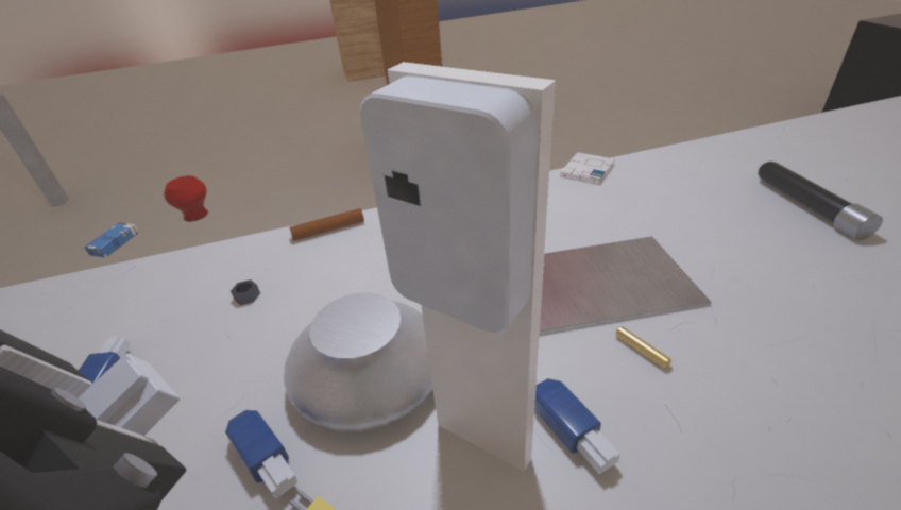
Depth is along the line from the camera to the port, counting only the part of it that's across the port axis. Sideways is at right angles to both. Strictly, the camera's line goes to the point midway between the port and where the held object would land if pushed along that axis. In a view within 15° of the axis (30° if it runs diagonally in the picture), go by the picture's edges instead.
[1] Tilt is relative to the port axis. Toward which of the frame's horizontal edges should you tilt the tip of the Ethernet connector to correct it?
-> Toward the bottom edge

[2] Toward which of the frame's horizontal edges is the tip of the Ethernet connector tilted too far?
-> Toward the top edge

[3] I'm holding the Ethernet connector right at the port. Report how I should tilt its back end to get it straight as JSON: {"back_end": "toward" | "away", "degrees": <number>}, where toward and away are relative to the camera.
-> {"back_end": "toward", "degrees": 20.4}

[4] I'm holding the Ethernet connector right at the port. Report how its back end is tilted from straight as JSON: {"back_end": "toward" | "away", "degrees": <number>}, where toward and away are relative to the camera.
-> {"back_end": "away", "degrees": 20.4}
